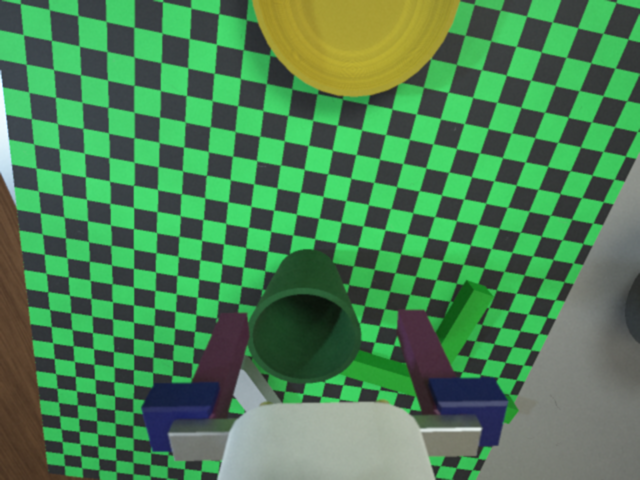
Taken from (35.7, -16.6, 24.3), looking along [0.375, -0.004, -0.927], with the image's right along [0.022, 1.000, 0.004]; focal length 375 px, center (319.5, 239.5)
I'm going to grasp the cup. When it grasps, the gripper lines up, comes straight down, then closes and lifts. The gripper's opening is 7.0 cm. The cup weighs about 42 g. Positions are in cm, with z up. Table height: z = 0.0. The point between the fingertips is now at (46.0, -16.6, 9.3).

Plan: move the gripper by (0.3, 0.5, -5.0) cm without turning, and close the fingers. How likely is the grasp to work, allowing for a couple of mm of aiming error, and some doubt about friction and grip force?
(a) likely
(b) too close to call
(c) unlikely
c

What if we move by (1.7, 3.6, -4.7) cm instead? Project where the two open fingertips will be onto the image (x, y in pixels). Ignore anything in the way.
(323, 300) and (439, 298)

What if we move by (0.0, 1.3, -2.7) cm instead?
(280, 293) and (410, 291)
